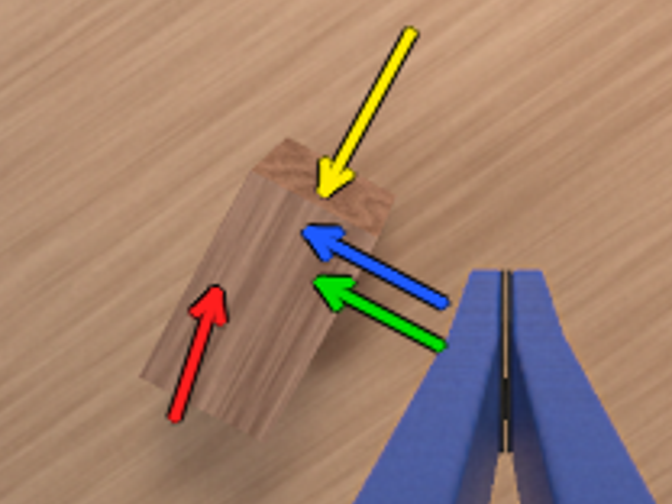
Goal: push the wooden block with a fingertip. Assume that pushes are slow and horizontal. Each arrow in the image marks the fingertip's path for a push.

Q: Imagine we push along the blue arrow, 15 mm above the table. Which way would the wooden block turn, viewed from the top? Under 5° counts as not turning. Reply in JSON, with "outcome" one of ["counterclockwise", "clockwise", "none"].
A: {"outcome": "counterclockwise"}

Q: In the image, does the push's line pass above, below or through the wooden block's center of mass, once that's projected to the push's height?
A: Above it

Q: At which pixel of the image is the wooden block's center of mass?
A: [277, 279]
